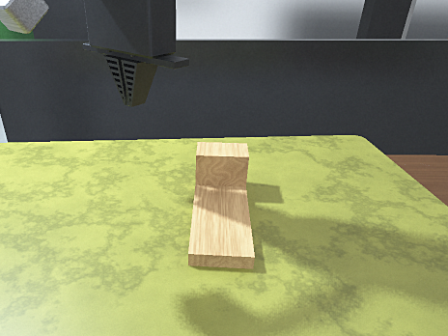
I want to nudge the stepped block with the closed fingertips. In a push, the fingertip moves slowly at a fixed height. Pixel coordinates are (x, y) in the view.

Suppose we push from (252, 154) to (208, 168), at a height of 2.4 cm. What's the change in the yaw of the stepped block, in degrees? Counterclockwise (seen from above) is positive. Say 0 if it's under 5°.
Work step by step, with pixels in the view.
In the view, it goes mostly left.
The center of mass is at (220, 191). Projected to the push's height, it's at (221, 186).
The push's line passes above the center of mass.
Pushing left, above the center of mass, turns it counterclockwise.
Answer: 18
